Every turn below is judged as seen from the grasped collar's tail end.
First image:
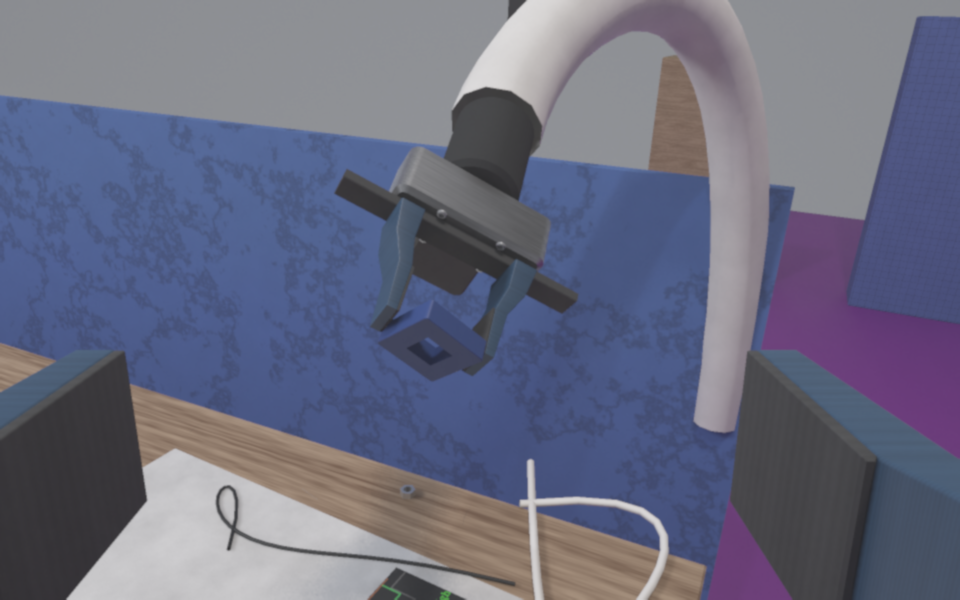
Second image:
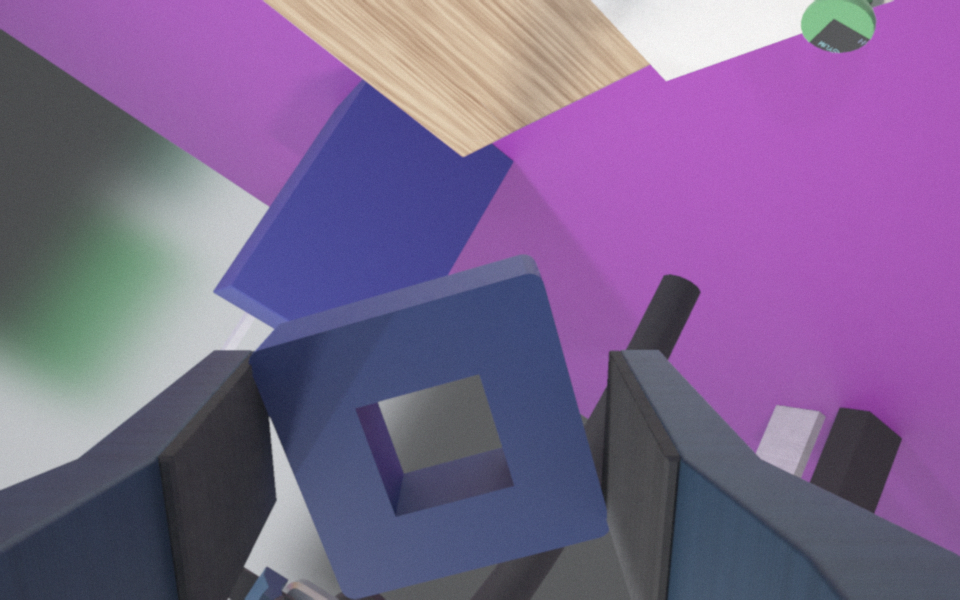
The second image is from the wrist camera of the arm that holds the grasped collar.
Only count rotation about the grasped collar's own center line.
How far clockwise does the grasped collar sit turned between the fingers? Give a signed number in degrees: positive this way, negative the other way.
-16
